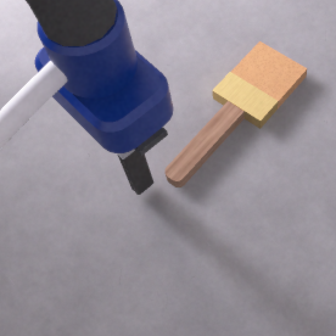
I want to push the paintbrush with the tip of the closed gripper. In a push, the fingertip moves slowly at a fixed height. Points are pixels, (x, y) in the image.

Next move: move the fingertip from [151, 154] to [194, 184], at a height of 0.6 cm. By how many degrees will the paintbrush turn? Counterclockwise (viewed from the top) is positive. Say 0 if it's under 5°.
17

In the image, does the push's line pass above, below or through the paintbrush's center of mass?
Below it

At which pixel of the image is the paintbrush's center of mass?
[241, 104]
